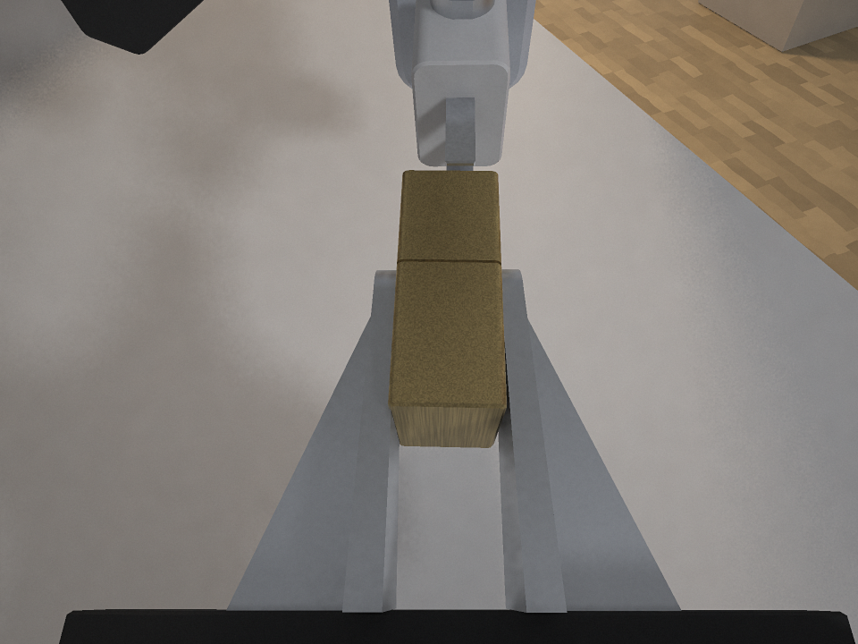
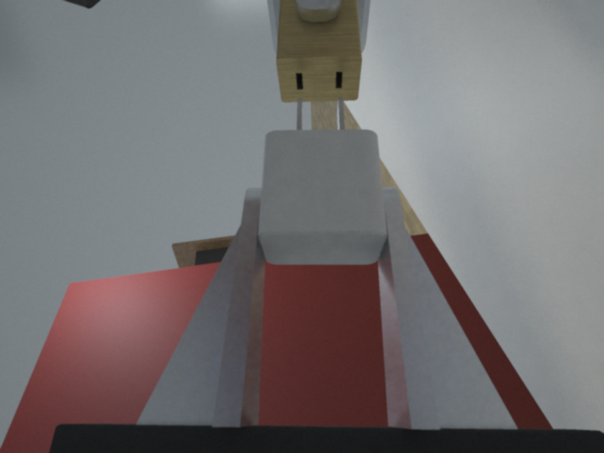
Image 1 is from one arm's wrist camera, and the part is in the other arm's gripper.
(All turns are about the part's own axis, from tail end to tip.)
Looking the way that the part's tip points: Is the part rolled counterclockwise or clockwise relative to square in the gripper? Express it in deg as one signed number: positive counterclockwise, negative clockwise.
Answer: 0
